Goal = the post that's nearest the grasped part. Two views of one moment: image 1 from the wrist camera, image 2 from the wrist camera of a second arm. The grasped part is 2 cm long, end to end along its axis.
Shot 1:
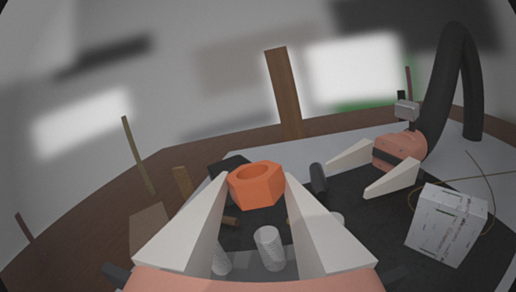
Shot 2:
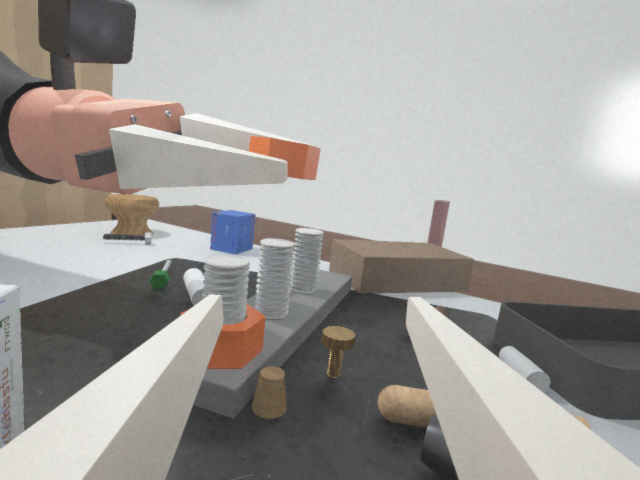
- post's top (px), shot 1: (265, 233)
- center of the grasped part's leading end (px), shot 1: (259, 194)
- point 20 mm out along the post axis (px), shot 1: (260, 218)
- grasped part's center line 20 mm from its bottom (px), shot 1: (252, 171)
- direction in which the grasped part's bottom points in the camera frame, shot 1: [0.25, 0.94, 0.24]
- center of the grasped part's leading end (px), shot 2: (281, 174)
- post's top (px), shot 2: (277, 242)
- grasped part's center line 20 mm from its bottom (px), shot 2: (286, 142)
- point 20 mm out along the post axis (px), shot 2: (280, 212)
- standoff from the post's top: 44.4 mm
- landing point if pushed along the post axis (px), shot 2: (275, 243)
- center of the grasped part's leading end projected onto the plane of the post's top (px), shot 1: (270, 233)
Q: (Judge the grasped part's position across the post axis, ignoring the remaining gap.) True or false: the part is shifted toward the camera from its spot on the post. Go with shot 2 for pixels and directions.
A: True
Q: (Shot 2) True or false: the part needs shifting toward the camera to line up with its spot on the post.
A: False
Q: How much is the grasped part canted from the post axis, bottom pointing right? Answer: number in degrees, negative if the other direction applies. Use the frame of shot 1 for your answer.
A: +1
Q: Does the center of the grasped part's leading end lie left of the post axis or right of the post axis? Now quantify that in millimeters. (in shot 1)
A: right, 4.1 mm
